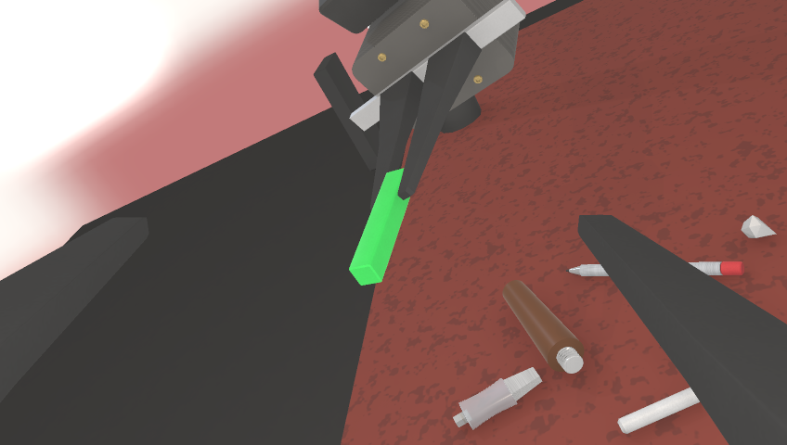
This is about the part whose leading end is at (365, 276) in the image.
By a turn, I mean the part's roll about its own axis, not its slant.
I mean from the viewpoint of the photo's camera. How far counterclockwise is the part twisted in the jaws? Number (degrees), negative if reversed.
-16

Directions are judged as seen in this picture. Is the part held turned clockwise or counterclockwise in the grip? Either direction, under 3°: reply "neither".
clockwise

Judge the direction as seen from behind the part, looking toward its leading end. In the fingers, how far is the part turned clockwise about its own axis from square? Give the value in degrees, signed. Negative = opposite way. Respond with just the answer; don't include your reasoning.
-16
